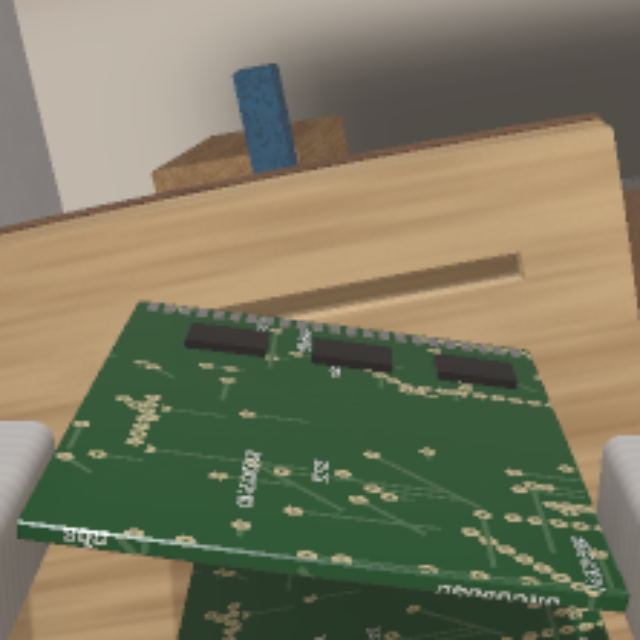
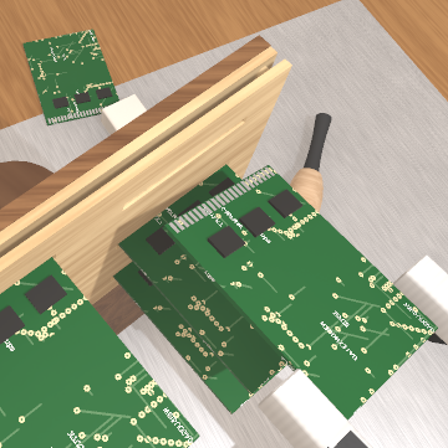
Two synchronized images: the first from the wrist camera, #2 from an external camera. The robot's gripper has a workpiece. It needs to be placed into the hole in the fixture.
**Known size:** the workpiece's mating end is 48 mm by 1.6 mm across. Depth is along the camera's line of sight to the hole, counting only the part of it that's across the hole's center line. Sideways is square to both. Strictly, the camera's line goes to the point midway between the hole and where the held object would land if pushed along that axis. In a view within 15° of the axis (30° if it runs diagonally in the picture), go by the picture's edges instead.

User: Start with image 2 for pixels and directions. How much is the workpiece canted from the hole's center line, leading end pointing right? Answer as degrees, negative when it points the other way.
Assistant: 0
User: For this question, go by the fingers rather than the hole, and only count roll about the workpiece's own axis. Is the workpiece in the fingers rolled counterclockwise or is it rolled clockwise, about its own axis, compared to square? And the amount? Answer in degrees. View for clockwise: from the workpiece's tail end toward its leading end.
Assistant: Clockwise, 6 deg
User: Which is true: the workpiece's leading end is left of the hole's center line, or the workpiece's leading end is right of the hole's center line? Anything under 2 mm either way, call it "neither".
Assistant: neither
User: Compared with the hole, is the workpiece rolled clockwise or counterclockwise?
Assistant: Clockwise
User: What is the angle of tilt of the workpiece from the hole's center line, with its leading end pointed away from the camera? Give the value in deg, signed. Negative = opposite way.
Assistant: 0
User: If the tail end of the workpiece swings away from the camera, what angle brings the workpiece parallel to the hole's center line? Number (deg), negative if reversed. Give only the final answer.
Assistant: 0
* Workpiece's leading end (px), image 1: (333, 330)
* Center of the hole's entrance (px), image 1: (334, 300)
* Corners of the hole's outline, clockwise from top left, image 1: (152, 325), (516, 257), (519, 276), (156, 343)
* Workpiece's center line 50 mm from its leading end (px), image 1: (327, 491)
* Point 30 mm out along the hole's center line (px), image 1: (334, 370)
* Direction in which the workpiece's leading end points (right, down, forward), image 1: [0.02, -0.35, 0.94]
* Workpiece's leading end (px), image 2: (218, 194)
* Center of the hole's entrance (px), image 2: (187, 162)
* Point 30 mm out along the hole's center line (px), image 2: (258, 234)
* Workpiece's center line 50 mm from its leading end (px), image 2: (348, 326)
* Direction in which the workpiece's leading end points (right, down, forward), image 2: [-0.61, -0.68, 0.40]
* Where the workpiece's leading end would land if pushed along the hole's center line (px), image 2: (186, 162)
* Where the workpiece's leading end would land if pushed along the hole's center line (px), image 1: (334, 301)
